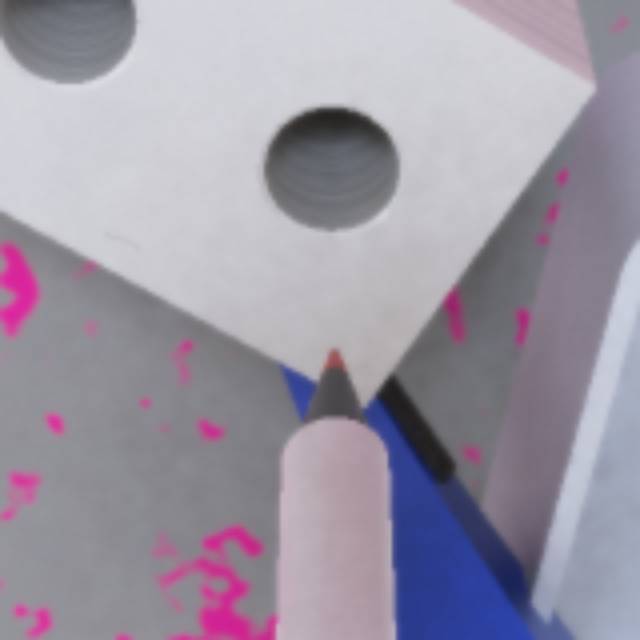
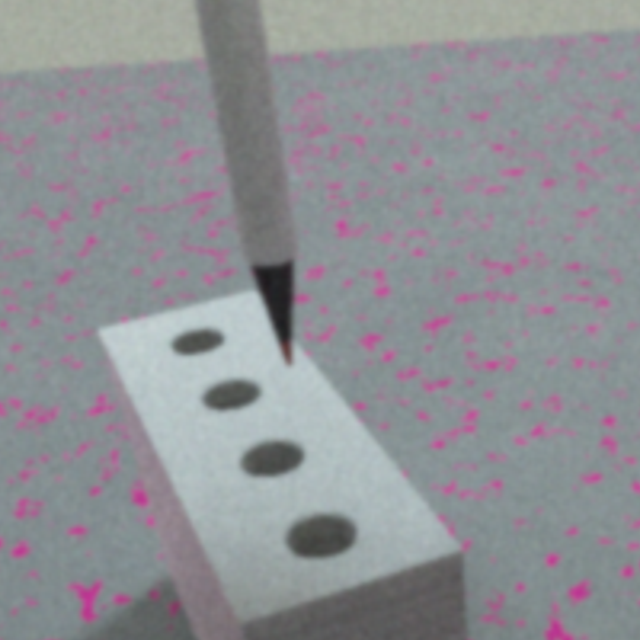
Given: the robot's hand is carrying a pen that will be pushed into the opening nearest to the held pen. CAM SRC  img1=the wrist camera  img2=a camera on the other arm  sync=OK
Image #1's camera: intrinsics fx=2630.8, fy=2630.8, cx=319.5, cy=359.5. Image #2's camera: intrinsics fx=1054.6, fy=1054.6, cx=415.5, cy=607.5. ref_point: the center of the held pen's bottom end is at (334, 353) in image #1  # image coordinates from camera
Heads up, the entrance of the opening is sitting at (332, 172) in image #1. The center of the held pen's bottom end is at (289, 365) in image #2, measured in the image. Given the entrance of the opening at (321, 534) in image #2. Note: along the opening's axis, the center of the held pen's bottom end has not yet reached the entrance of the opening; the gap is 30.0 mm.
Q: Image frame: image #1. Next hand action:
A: It's lined up and straight, so push it straight in.
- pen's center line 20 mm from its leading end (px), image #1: (335, 495)
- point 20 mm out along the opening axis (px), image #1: (333, 280)
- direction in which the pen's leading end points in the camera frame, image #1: [0.00, -0.48, 0.88]
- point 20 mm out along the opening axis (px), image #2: (303, 424)
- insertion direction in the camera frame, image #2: [0.07, 0.75, 0.66]
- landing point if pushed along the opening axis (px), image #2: (317, 537)
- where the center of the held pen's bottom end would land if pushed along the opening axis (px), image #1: (332, 182)
